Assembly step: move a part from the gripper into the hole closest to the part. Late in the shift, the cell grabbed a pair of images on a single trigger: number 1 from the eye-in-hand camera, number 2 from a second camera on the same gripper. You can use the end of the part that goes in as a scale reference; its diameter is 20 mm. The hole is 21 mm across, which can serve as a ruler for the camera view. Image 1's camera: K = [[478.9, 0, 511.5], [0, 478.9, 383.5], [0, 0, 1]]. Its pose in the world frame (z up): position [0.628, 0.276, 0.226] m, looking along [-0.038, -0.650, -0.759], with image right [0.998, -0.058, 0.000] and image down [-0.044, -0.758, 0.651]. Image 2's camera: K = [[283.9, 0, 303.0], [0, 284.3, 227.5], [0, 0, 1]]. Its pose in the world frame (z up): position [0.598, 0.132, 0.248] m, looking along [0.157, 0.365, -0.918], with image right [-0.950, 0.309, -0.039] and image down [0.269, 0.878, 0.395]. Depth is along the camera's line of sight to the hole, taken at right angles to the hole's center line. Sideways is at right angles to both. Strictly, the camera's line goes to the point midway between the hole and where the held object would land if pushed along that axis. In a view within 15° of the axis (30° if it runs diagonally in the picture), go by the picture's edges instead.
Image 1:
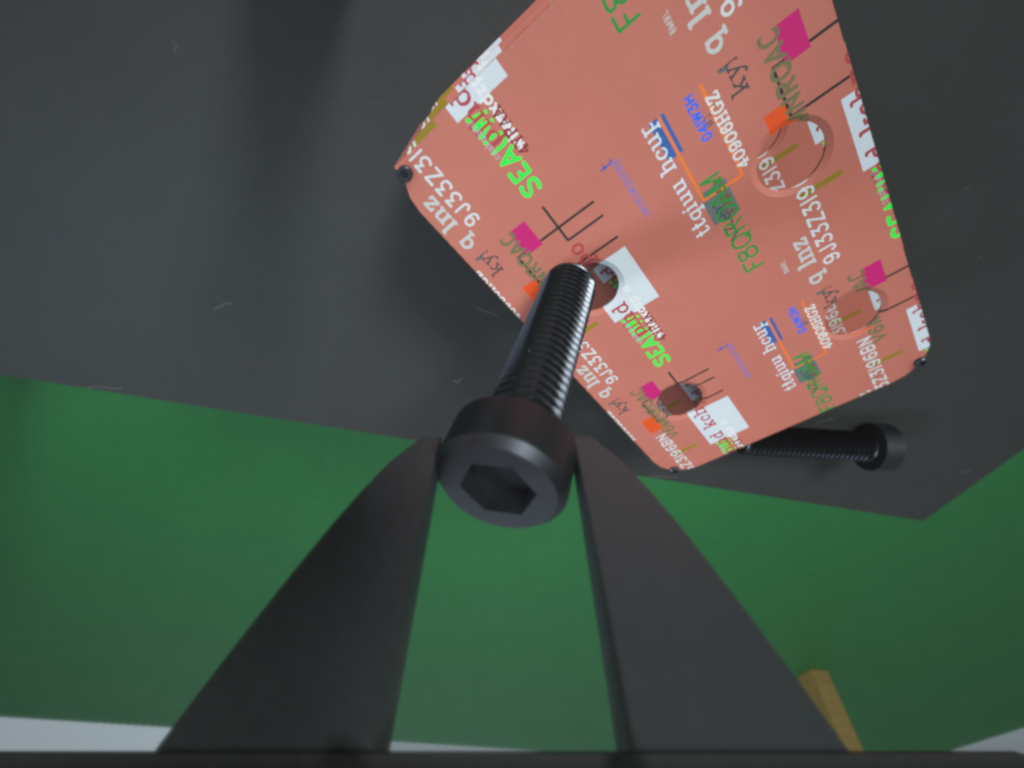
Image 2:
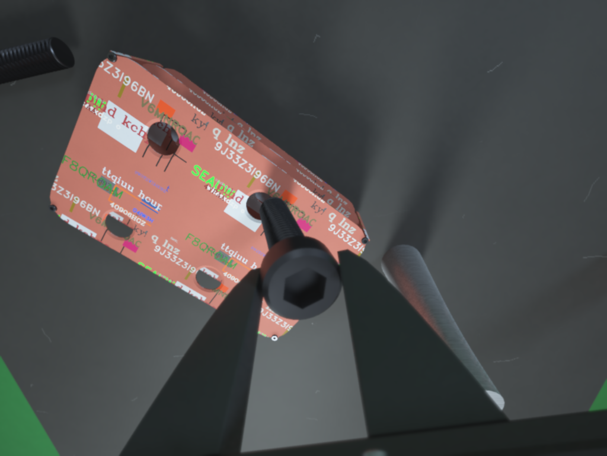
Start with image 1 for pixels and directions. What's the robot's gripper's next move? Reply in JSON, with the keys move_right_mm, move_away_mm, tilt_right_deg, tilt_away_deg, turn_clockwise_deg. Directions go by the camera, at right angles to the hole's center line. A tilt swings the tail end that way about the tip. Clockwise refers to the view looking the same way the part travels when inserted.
{"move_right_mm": 7.8, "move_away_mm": 6.0, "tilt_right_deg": 14, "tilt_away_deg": 6, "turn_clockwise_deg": 0}
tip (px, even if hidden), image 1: (569, 285)
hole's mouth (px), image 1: (591, 288)
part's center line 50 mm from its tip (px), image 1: (542, 363)
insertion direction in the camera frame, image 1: [0.00, -0.65, 0.76]
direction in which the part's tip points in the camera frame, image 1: [0.25, -0.61, 0.75]
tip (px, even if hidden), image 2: (273, 210)
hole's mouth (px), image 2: (260, 206)
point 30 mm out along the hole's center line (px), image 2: (251, 223)
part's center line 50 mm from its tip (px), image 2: (284, 238)
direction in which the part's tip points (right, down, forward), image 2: [-0.21, -0.35, 0.91]
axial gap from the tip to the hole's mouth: 4 mm
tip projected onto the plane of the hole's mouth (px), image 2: (274, 208)
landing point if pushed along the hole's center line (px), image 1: (568, 280)
